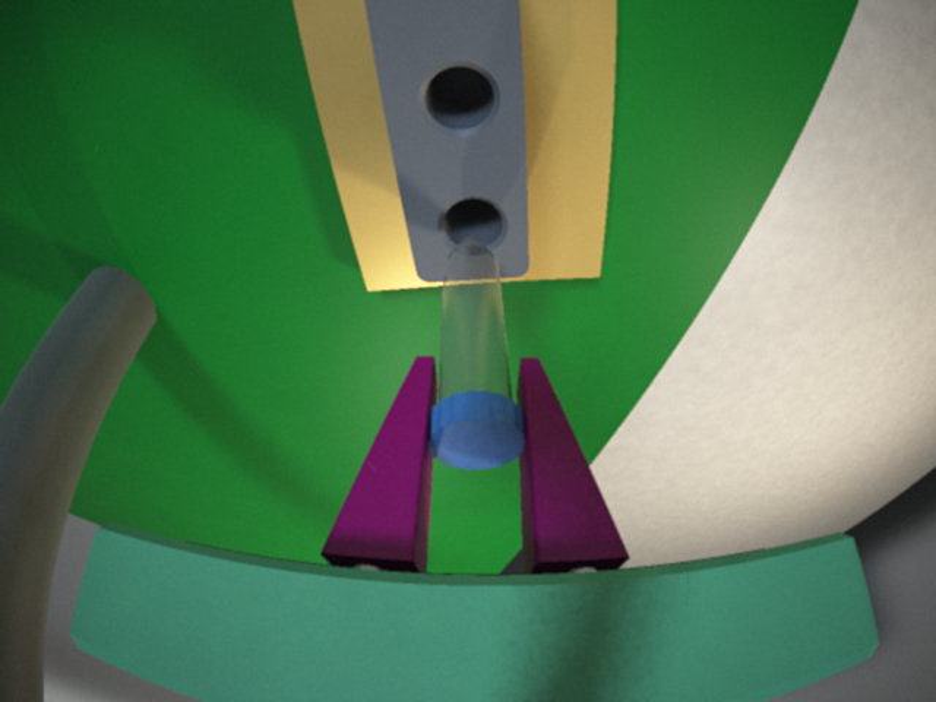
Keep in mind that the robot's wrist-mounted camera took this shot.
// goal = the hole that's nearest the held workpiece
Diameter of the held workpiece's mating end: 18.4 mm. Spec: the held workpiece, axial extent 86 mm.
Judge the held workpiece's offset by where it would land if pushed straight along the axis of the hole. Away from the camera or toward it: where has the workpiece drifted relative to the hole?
Away from it
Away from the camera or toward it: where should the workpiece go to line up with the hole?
Toward it
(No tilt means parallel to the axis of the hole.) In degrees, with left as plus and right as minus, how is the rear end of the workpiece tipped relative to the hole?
-2°
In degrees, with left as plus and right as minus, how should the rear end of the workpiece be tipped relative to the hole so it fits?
+2°
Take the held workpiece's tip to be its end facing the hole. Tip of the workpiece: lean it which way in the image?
Right
